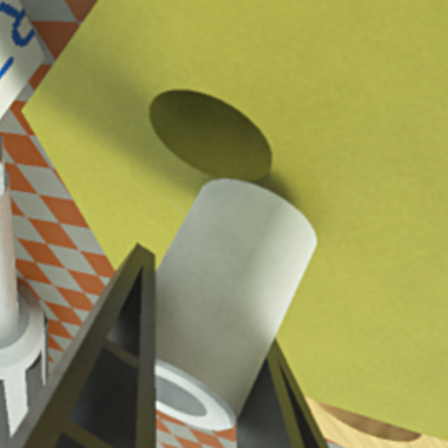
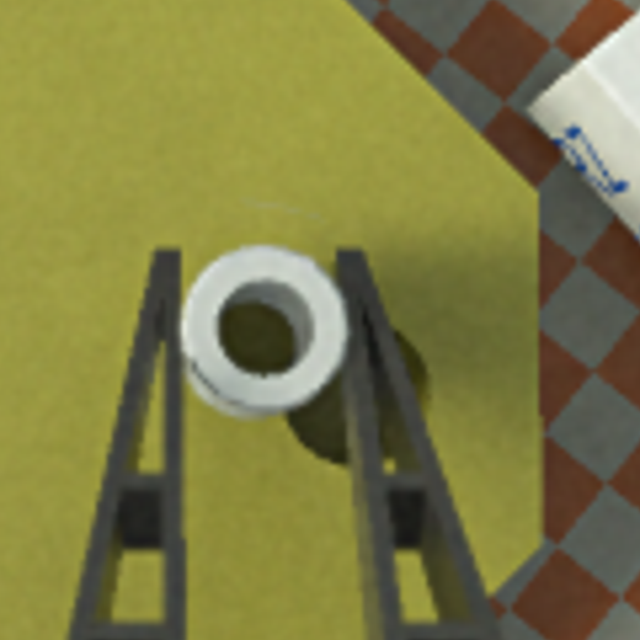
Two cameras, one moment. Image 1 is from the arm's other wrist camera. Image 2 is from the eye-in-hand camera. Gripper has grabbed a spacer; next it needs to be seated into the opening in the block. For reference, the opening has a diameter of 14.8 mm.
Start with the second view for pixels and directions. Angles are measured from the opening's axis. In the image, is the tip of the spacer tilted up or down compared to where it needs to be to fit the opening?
down

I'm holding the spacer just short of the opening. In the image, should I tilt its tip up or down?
Up

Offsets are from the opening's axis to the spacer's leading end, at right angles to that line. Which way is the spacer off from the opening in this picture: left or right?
left

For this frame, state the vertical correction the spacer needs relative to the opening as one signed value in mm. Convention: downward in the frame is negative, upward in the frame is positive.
-4.5 mm

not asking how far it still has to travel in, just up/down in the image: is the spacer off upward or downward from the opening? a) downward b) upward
b
